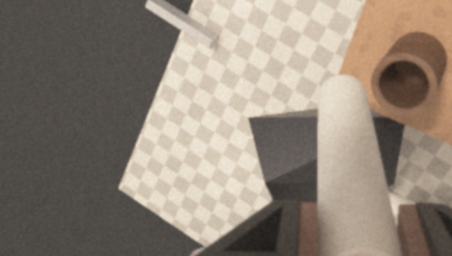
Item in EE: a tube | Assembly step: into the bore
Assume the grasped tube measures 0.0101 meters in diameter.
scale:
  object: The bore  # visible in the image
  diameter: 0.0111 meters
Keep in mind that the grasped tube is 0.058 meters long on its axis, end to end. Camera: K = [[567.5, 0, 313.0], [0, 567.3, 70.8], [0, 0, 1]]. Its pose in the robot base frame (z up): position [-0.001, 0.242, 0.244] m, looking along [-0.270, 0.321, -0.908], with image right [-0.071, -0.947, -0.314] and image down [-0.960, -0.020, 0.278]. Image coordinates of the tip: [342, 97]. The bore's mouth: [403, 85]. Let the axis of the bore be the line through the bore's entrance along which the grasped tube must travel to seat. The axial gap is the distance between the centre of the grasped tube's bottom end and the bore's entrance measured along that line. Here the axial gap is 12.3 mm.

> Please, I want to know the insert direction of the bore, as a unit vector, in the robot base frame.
[0.00, 0.00, -1.00]
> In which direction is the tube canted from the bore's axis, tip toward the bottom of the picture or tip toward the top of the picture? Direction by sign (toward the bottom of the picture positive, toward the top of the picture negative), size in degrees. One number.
-1.4
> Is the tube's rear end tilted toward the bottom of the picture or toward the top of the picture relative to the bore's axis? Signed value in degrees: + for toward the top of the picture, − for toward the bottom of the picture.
-1.4
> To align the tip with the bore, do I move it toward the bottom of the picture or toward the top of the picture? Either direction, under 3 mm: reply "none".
none
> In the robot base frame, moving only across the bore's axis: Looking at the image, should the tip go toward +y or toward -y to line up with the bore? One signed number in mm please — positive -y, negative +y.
11
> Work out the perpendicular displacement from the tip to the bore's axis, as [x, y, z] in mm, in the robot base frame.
[-0.8, -10.5, 0.0]
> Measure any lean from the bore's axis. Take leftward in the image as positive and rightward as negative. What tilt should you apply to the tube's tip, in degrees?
-17.7°
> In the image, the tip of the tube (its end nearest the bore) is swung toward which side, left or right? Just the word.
left
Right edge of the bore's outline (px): [428, 87]
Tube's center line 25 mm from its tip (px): [348, 152]
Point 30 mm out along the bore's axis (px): [373, 137]
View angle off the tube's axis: 21.2 degrees
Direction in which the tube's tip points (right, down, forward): [0.01, -0.32, 0.95]
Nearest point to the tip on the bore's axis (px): [393, 103]
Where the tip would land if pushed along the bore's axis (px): [357, 80]
